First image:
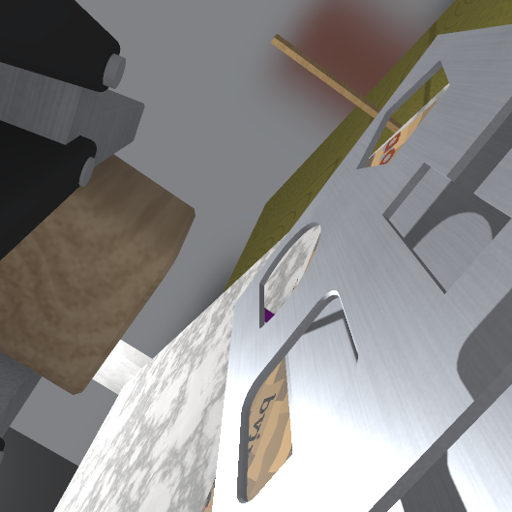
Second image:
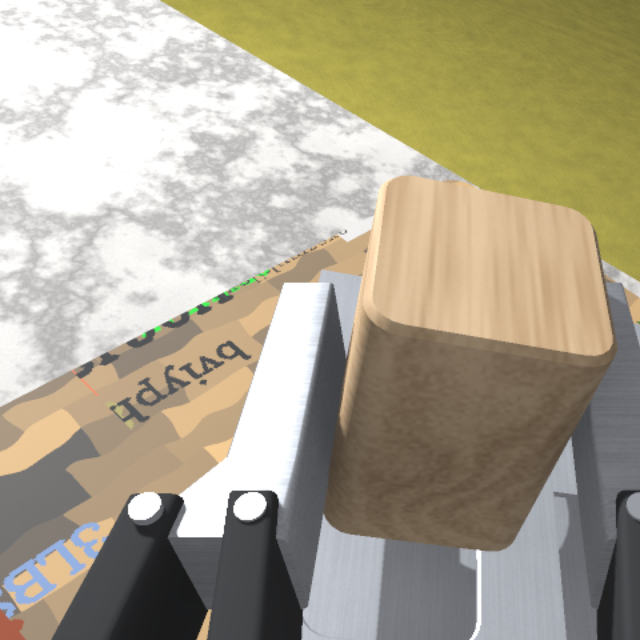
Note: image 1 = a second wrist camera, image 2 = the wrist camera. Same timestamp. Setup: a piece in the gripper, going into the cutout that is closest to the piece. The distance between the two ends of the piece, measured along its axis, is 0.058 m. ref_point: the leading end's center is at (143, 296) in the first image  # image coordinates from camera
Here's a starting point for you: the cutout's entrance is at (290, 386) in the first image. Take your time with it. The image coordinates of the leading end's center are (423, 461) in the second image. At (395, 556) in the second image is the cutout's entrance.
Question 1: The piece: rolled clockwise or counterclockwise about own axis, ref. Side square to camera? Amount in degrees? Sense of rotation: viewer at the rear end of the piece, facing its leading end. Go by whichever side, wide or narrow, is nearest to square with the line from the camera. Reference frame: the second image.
Counterclockwise, 13°
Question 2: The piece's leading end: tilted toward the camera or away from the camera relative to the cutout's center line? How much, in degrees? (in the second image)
0°
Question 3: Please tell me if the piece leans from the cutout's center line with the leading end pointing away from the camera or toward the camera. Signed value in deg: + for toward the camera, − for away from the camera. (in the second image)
0
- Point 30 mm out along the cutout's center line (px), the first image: (186, 320)
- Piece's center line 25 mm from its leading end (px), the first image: (49, 235)
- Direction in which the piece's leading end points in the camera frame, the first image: [0.82, 0.56, 0.13]
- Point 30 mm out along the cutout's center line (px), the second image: (417, 491)
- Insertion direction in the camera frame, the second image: [-0.23, 0.69, 0.68]
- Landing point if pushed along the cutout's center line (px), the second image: (392, 555)
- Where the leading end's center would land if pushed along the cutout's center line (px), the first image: (289, 387)
